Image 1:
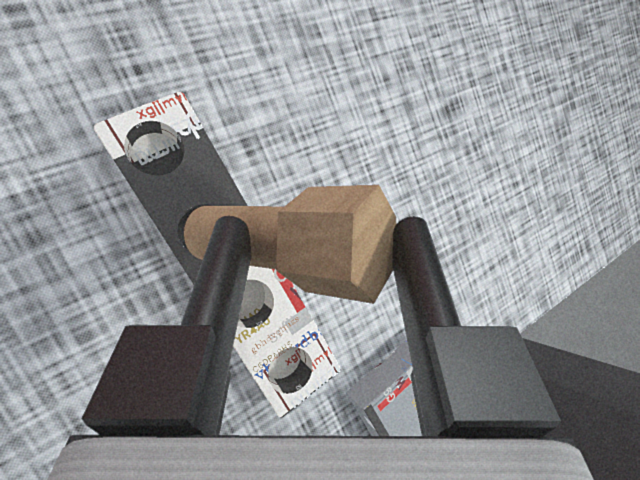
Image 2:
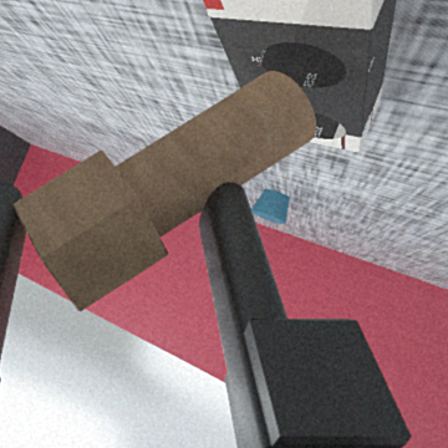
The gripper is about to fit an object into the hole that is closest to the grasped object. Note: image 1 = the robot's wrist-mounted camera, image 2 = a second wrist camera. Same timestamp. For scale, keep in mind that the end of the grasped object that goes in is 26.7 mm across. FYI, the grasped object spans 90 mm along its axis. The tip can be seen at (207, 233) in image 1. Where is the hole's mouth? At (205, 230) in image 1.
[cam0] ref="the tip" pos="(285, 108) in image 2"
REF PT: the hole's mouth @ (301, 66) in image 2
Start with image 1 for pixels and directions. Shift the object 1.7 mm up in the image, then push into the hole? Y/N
No. Swing the object's tail end 35 degrees left and 3 degrees up in the image, pivoting on its tip. Then make that move, and slide it straight in.

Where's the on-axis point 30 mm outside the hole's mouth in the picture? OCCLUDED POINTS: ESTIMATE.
(209, 229)

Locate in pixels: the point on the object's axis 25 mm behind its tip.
(244, 235)

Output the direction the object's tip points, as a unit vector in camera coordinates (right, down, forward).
[-0.84, -0.06, 0.54]

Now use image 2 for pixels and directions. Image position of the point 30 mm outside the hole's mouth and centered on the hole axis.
(267, 149)

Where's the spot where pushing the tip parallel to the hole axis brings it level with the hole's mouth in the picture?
(303, 64)

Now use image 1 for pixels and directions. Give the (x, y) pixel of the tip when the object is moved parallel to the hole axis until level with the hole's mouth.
(205, 233)
